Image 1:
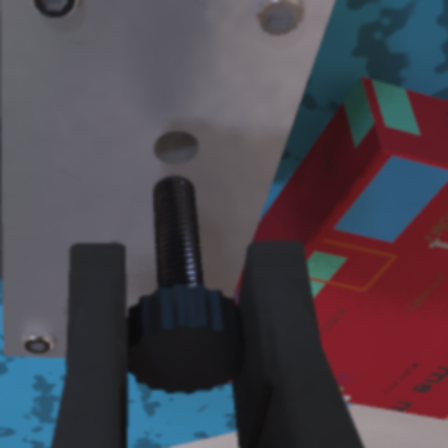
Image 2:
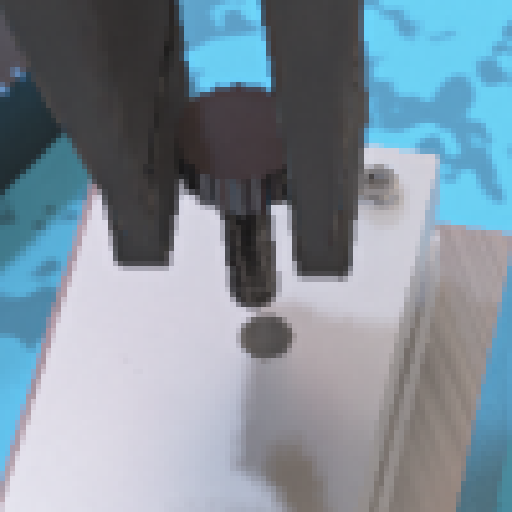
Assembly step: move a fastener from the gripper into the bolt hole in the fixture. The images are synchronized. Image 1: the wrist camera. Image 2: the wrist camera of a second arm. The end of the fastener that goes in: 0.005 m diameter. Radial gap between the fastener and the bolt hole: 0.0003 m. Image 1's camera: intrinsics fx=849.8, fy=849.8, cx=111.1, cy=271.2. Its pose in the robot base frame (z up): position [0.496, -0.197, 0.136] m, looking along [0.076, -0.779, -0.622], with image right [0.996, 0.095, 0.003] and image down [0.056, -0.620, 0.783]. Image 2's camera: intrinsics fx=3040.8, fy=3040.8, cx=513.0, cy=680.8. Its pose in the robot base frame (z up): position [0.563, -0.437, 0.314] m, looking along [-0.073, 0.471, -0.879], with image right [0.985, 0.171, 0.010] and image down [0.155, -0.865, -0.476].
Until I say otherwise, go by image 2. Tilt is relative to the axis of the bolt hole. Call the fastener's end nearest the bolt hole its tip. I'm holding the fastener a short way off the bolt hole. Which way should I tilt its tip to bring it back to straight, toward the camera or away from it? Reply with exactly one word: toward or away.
away

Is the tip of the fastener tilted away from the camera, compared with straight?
No
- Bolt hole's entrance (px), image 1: (176, 148)
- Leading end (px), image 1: (173, 189)
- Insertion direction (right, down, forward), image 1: [0.00, -0.78, 0.62]
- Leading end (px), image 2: (254, 291)
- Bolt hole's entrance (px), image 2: (265, 337)
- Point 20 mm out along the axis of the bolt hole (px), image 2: (252, 216)
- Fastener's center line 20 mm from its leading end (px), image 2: (241, 159)
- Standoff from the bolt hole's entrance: 7.3 mm
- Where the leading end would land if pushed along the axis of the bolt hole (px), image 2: (259, 333)
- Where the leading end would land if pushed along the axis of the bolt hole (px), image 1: (170, 146)

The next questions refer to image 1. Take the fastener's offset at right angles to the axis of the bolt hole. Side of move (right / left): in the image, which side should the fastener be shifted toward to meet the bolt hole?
Right
